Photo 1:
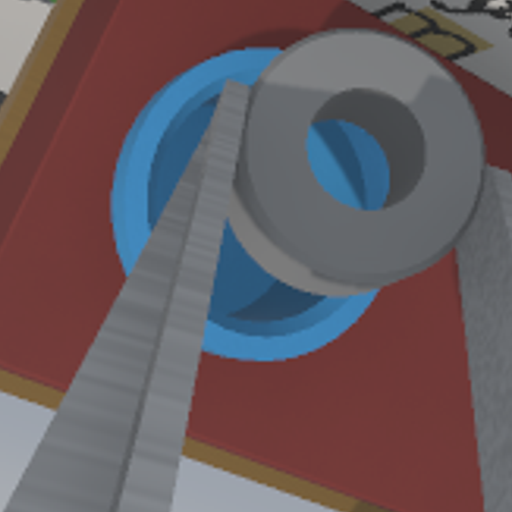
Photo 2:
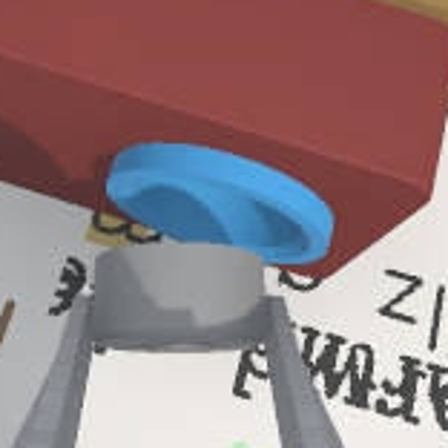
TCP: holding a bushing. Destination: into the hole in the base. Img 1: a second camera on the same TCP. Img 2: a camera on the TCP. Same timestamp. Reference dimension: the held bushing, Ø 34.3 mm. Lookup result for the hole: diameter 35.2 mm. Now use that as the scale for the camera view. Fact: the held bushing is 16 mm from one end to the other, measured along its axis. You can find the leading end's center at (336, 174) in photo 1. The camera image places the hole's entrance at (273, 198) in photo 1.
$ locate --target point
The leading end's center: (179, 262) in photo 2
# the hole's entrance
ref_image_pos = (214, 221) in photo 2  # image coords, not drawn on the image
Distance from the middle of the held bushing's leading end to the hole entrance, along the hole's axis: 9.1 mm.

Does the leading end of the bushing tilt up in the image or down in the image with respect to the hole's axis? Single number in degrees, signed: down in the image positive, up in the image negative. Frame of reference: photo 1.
9.2

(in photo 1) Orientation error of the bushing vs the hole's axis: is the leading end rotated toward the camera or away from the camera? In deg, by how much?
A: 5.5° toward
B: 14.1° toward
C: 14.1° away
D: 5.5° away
C

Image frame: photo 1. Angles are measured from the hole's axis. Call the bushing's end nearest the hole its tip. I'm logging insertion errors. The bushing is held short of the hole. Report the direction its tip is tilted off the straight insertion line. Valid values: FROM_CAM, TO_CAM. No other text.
FROM_CAM

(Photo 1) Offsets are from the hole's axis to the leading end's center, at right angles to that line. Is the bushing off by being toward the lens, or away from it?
Away from the lens, 6.1 mm.

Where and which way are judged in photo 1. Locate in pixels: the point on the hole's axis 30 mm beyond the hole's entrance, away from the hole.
(380, 181)

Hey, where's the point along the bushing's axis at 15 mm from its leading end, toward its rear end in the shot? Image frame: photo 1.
(364, 150)

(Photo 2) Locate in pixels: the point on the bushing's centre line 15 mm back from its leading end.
(178, 337)

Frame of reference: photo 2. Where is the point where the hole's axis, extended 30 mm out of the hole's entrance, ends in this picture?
(169, 368)

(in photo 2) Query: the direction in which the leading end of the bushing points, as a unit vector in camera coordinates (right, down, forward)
[0.00, -0.95, 0.30]

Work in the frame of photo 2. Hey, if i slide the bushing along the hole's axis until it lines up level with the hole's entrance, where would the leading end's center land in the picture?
(192, 222)

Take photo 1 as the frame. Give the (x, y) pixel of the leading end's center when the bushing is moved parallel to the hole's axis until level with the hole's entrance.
(306, 179)
